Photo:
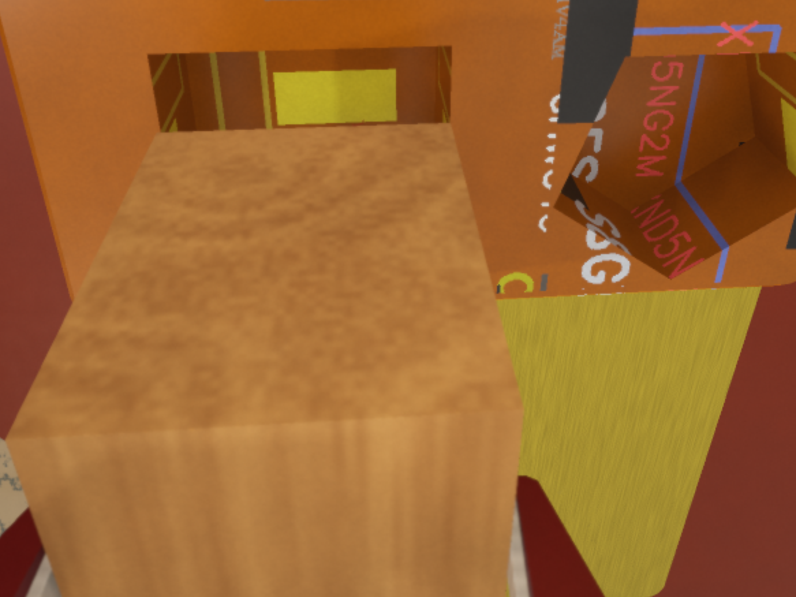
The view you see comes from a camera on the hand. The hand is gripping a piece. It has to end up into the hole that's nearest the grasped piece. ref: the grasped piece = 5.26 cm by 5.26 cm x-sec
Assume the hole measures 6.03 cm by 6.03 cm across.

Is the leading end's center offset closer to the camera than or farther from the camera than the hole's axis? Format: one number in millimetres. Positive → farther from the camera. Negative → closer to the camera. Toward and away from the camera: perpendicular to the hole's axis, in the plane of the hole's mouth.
3.2
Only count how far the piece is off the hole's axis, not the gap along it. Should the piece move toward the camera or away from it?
toward
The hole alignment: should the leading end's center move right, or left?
Left
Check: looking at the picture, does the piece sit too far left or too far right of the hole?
Too far right
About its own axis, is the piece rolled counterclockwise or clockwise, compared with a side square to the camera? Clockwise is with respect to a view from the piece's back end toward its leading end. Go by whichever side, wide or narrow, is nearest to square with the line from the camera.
Counterclockwise
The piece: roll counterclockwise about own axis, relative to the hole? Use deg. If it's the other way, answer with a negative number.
0
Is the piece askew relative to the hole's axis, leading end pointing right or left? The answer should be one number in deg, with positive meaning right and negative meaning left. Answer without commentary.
0
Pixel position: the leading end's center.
(314, 245)
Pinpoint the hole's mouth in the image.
(310, 179)
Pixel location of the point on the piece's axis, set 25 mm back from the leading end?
(307, 338)
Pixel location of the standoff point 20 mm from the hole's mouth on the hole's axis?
(306, 233)
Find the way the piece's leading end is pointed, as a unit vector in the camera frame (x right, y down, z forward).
[-0.07, -0.45, 0.89]
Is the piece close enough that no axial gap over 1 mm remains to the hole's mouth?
No
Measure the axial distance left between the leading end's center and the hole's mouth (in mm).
19.4
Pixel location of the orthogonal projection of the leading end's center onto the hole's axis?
(306, 231)
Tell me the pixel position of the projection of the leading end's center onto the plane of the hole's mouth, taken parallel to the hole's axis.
(317, 192)
